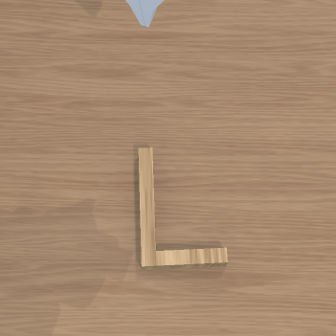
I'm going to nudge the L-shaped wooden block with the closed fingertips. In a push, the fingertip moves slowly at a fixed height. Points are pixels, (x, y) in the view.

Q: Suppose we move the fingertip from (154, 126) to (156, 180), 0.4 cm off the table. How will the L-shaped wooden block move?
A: It slides along with almost no turn.
